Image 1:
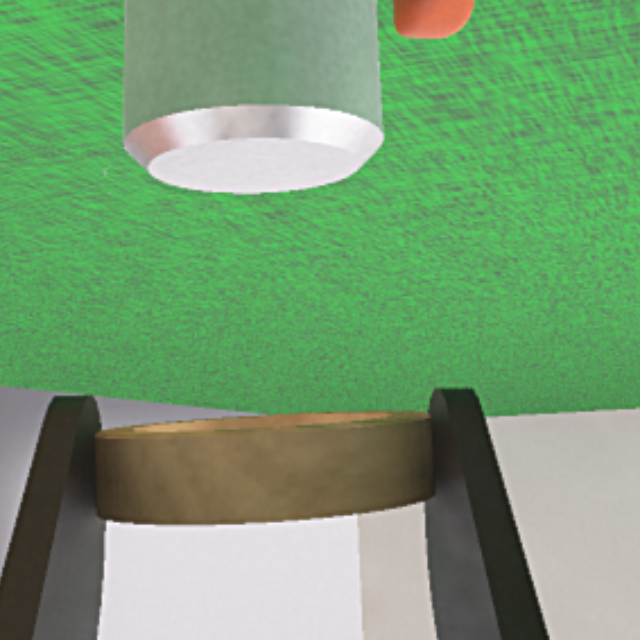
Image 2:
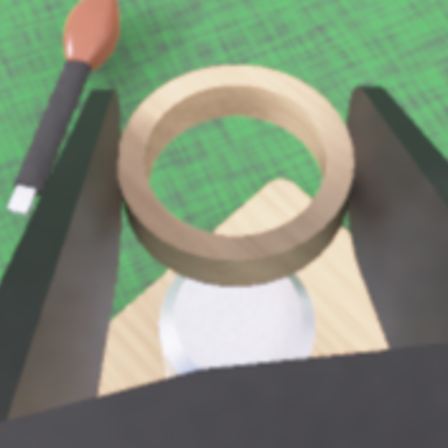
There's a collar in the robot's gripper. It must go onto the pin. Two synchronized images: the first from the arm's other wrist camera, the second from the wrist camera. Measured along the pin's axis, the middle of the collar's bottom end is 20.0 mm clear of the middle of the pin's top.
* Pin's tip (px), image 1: (254,167)
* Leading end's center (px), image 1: (263,421)
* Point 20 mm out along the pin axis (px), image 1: (260,415)
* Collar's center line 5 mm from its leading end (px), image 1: (266,482)
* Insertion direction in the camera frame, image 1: [-0.04, -0.96, 0.27]
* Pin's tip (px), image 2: (237,314)
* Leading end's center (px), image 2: (235,185)
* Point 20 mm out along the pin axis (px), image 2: (240,252)
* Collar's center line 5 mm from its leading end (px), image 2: (235,162)
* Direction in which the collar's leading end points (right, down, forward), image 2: [0.02, 0.69, 0.73]
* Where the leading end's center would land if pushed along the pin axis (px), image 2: (233,253)
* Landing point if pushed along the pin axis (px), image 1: (258,193)
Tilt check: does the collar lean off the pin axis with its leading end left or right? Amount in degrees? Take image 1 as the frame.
Left, 1°
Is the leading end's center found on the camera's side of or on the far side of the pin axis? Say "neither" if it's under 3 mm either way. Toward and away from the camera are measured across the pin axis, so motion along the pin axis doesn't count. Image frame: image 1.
Far side
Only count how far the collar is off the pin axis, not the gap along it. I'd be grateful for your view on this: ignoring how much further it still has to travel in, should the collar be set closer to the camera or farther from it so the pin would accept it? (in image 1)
closer
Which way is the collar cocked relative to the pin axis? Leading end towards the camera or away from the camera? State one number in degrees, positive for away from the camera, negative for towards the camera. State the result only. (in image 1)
-6
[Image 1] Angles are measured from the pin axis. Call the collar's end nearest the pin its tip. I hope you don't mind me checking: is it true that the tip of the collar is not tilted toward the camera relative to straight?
No
